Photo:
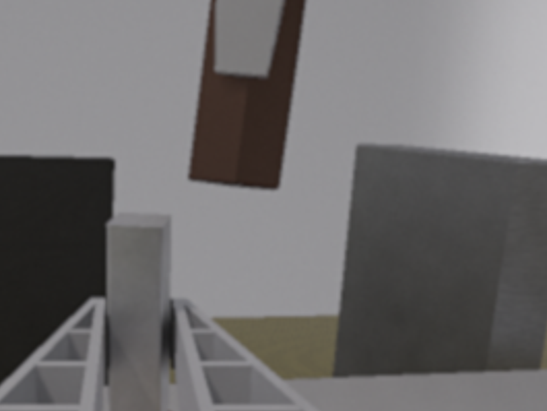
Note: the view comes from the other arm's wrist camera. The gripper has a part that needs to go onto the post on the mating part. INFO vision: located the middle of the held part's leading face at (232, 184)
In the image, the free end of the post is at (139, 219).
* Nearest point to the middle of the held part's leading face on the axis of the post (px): (139, 205)
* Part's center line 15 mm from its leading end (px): (243, 103)
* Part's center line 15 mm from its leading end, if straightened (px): (235, 102)
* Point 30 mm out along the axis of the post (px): (140, 32)
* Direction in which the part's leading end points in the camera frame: [-0.12, 0.98, 0.14]
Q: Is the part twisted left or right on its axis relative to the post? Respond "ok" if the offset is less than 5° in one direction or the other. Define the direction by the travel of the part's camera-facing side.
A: Left
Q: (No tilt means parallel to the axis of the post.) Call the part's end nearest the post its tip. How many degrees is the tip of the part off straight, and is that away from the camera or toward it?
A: 13°, toward the camera
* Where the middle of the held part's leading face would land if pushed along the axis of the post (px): (231, 197)
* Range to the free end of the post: 14.8 cm
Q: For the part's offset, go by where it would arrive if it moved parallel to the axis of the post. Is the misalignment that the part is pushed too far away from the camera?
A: Yes
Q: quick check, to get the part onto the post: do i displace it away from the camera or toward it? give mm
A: toward the camera, 18.8 mm
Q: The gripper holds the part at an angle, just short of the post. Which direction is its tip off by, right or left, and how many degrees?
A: Left, 6 degrees
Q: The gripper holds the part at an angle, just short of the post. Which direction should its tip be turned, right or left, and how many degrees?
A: Right, 6 degrees
